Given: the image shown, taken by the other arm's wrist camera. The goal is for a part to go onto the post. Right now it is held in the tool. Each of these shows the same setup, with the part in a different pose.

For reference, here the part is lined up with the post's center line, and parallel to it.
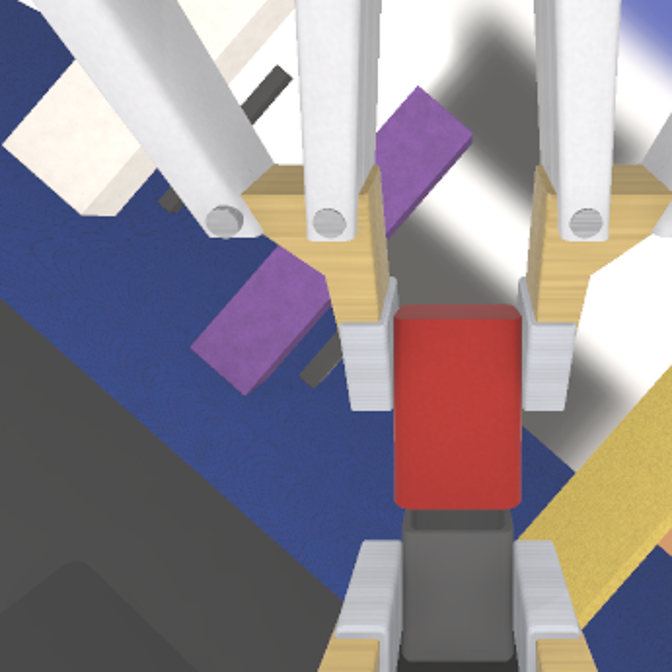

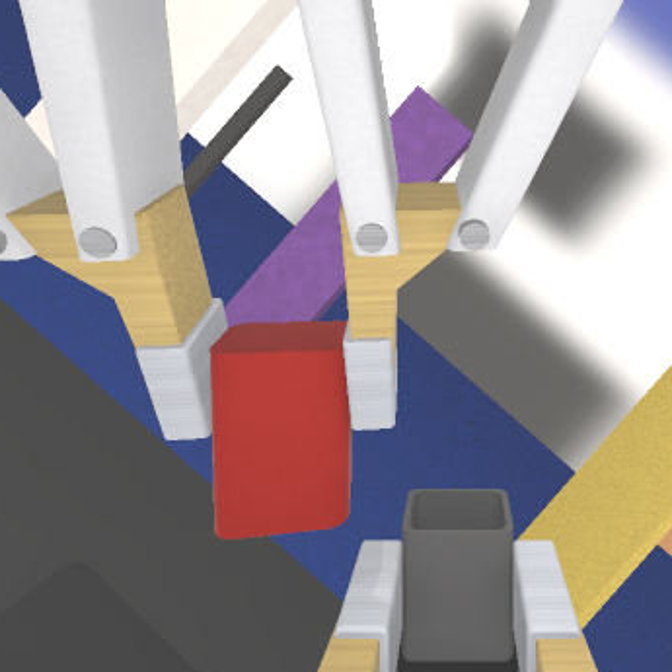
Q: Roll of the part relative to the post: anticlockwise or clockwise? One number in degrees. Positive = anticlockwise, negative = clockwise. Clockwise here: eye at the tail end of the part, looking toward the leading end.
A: 11

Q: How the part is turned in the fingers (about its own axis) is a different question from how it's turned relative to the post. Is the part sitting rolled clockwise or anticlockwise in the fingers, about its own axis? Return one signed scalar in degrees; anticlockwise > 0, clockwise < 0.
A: 6

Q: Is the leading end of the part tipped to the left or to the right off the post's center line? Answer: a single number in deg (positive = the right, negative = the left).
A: -1
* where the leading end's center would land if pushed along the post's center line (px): (288, 508)

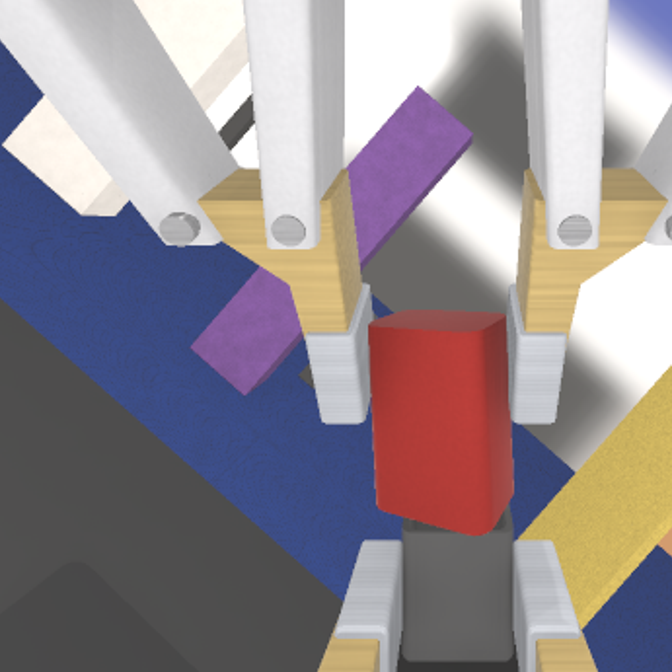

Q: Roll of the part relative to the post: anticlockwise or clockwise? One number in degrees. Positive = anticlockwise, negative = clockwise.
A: -26

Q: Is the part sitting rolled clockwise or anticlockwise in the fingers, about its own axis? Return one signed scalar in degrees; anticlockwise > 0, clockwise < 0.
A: -26

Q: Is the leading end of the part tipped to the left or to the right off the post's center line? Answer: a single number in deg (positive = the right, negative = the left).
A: 3
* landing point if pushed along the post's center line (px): (445, 517)

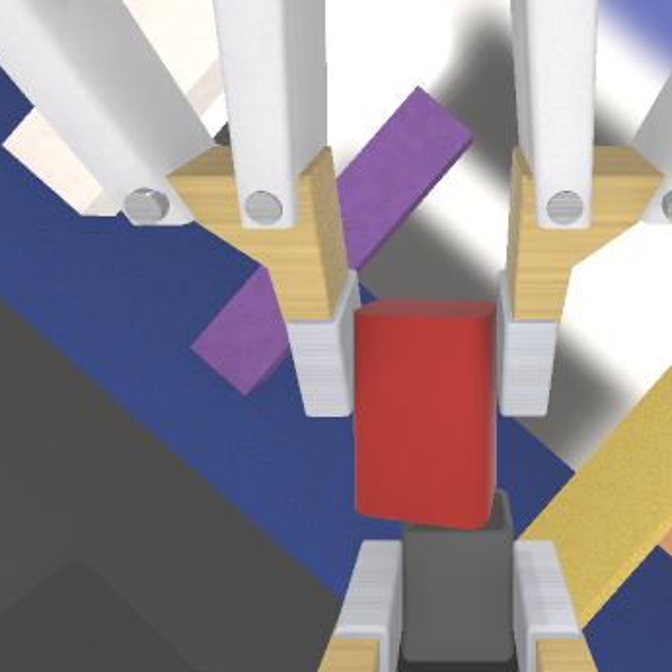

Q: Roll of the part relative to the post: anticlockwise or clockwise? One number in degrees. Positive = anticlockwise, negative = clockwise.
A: -11

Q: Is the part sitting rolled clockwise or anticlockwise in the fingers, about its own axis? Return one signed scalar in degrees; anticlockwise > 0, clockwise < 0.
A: -11

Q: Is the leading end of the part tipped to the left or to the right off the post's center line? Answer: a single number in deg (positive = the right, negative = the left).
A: 0
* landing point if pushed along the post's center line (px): (428, 532)

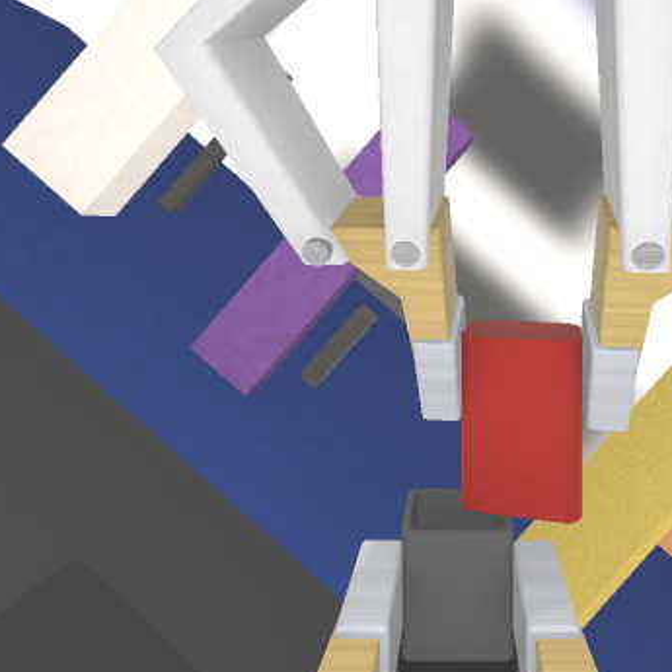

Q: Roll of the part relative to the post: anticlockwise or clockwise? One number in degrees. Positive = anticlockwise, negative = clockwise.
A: -12

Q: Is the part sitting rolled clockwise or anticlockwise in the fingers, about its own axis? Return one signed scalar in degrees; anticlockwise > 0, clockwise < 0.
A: -4

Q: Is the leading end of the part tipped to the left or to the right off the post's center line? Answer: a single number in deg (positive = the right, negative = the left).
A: 0
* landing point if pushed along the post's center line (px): (522, 494)

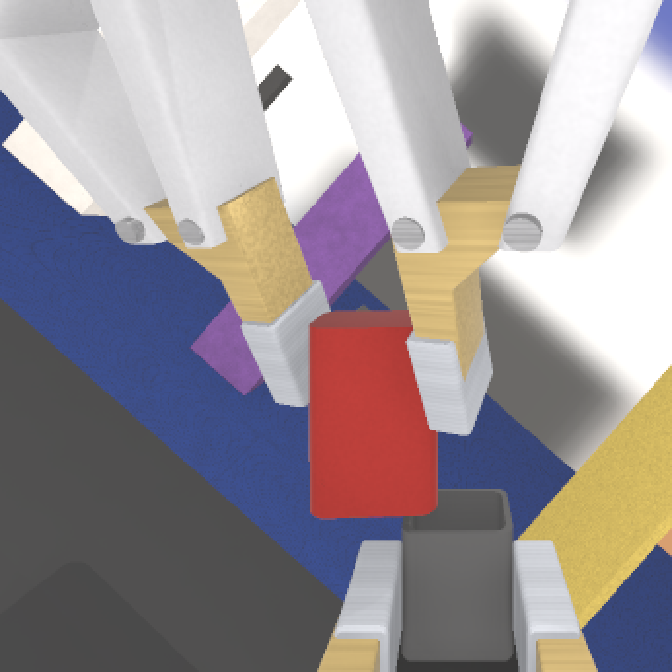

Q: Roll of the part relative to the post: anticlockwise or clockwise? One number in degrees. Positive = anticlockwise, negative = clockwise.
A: 3

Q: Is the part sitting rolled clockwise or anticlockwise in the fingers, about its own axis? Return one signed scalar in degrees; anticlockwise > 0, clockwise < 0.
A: 23

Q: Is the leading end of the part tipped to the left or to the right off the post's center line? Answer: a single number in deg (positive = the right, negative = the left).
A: 0
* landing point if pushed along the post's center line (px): (378, 509)

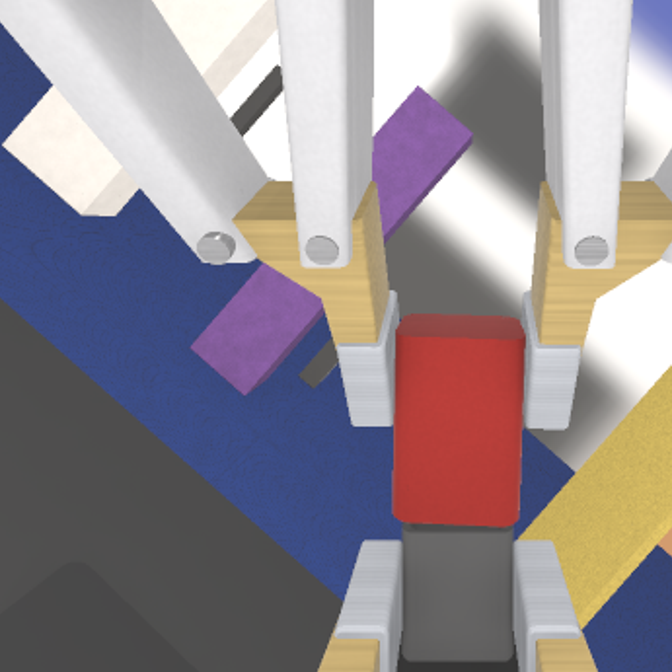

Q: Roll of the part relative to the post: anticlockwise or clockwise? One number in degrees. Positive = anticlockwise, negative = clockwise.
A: -2

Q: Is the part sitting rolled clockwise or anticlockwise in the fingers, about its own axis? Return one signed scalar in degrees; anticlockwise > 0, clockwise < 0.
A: 0

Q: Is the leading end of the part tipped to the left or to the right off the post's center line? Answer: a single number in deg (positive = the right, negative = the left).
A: -1
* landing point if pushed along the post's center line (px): (456, 508)

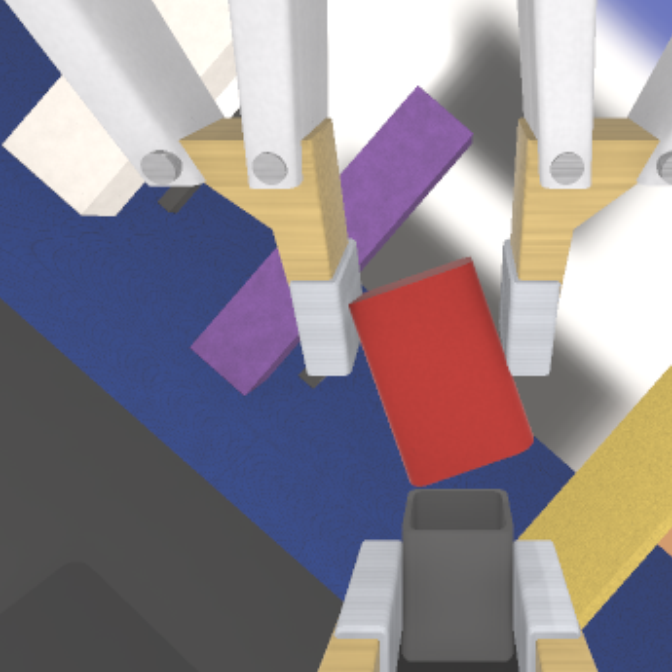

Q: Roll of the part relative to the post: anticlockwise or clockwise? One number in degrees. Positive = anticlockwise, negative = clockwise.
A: 0

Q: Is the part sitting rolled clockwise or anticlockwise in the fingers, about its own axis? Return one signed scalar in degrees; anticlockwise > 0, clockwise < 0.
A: 0

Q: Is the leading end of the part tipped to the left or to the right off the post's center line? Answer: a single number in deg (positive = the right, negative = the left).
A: 19
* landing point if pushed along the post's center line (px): (471, 516)
